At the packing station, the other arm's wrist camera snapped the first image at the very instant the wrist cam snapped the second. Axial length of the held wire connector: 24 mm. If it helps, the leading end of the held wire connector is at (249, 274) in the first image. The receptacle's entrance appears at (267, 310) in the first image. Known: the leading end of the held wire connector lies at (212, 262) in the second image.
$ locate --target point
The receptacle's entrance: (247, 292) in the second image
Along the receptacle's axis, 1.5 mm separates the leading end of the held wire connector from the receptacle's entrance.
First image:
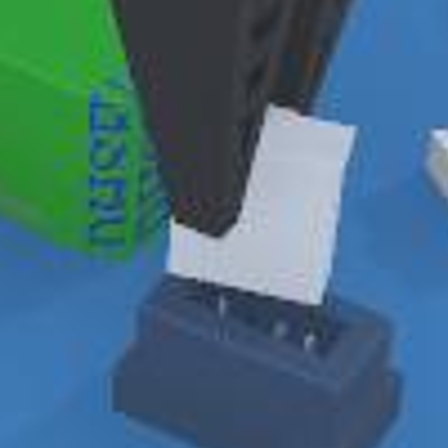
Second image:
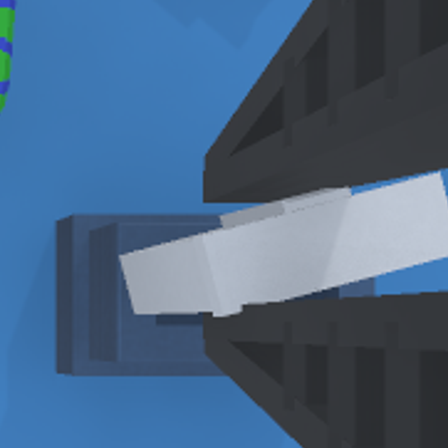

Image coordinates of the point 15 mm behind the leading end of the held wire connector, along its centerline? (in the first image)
(257, 183)

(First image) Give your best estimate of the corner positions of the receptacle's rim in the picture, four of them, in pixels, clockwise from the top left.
(211, 264), (352, 324), (325, 358), (182, 296)

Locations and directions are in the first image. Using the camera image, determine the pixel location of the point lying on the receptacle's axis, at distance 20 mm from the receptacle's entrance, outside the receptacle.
(280, 189)

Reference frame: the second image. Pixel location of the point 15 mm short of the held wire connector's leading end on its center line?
(280, 252)

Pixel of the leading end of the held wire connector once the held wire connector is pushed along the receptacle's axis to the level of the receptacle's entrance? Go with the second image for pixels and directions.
(206, 262)

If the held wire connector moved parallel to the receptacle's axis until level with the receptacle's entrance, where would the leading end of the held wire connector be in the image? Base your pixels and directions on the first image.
(248, 282)

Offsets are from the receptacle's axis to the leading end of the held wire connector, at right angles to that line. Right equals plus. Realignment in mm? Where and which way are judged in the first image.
3 mm

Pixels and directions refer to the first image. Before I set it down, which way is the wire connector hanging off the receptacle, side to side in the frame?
Left

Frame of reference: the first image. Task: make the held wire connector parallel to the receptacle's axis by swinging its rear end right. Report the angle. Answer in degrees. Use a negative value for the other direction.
0

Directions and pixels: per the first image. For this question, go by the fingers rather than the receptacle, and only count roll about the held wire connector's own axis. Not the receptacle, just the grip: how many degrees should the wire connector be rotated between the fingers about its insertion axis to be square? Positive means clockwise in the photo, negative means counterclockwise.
15°

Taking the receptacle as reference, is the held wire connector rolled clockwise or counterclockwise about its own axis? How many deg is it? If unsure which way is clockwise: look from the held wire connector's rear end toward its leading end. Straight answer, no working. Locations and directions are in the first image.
15 degrees counterclockwise

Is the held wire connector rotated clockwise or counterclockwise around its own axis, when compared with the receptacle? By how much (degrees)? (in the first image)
15 degrees counterclockwise

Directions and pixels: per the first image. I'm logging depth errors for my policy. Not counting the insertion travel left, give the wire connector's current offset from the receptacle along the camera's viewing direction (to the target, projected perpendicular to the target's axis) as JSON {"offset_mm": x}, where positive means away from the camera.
{"offset_mm": 5}

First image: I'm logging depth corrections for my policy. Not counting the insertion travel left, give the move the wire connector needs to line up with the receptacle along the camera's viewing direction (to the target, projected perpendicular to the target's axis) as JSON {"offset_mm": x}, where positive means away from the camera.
{"offset_mm": -5}

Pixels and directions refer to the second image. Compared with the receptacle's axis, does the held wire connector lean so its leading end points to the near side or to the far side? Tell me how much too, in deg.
0 degrees
